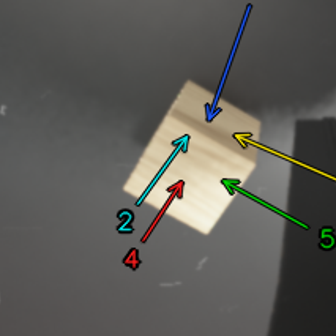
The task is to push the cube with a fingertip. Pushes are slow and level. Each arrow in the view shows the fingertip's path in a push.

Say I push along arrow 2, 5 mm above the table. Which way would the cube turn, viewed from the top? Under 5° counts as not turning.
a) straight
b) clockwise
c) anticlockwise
b
